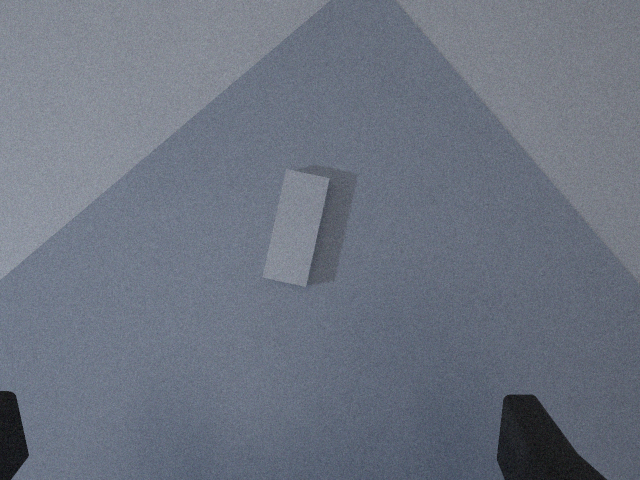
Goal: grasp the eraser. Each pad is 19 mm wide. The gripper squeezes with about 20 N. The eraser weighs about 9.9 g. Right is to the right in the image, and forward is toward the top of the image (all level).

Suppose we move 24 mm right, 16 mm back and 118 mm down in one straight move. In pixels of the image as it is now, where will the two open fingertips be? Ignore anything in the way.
(226, 378) and (478, 379)

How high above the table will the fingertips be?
30 mm

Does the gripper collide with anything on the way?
No.
